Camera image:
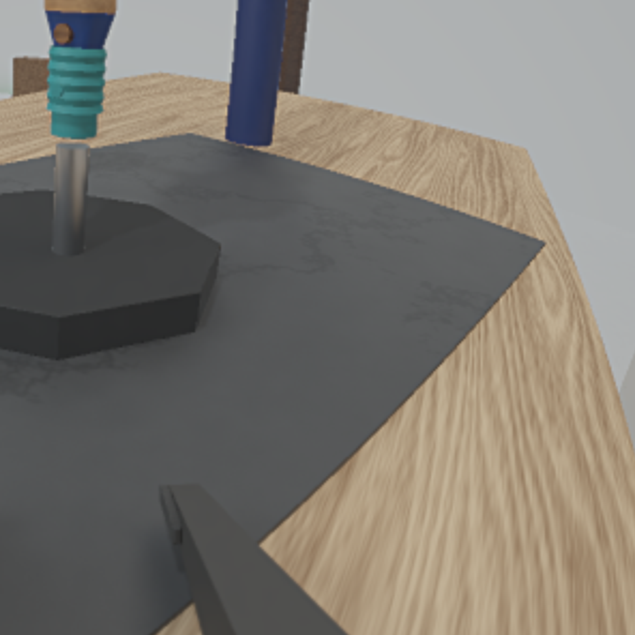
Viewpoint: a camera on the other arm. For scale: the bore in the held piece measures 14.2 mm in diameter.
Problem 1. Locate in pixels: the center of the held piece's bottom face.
(73, 134)
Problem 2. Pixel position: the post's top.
(73, 145)
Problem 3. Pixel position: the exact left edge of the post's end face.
(56, 144)
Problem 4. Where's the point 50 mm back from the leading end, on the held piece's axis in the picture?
(79, 13)
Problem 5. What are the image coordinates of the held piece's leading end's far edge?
(73, 130)
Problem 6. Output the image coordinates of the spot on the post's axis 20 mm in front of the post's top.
(75, 97)
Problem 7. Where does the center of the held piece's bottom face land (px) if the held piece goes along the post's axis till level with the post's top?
(73, 141)
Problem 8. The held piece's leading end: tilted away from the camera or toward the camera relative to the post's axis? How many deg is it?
0°
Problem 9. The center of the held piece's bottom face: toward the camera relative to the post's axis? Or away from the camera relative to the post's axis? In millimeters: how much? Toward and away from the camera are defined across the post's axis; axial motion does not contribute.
Unclear from this view: probably between 4.0 mm away and 21.0 mm away. A closer look or another angle would help.
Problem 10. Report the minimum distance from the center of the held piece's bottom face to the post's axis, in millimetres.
7.9 mm
